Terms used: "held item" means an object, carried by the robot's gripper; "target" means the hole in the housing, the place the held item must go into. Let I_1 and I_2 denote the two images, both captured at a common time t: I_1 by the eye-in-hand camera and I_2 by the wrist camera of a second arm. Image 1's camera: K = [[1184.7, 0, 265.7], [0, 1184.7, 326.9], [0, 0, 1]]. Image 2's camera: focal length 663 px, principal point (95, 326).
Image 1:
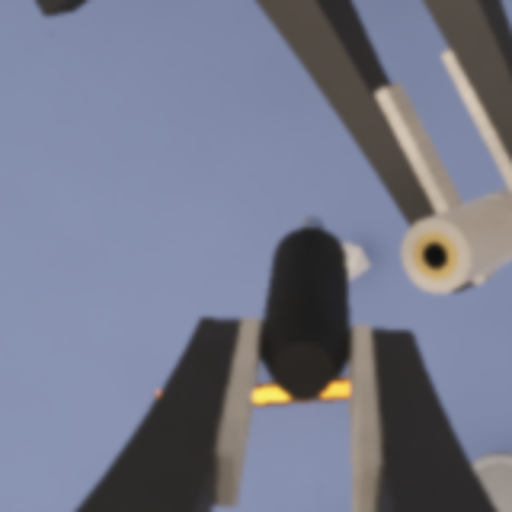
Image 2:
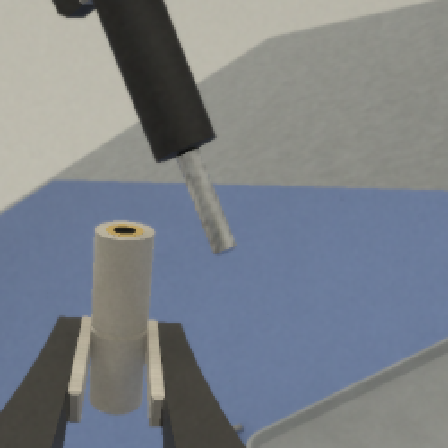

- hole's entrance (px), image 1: (435, 256)
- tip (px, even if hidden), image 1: (312, 228)
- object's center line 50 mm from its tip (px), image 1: (305, 346)
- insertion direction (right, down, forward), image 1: [0.57, -0.25, 0.78]
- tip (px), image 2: (226, 252)
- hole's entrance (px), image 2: (124, 230)
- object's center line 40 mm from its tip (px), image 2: (135, 20)
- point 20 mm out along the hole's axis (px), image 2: (131, 117)
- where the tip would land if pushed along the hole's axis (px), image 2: (225, 257)
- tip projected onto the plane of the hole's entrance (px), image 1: (315, 227)
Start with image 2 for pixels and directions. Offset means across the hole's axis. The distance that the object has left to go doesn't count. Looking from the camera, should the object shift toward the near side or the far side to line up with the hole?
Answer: Far side
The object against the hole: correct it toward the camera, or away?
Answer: away
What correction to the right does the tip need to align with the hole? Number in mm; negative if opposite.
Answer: -17.8
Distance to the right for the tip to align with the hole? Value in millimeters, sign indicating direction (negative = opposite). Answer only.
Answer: -17.8
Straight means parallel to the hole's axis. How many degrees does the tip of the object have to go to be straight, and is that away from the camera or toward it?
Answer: 17.6°, away from the camera
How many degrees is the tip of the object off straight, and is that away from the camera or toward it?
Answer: 17.6°, toward the camera
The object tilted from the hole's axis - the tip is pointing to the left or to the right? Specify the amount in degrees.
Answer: right, 26.7°
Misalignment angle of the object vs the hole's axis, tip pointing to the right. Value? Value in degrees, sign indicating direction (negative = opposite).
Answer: 26.7
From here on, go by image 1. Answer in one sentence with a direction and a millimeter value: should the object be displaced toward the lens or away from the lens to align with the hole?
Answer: It should be displaced 17.7 mm toward the lens.
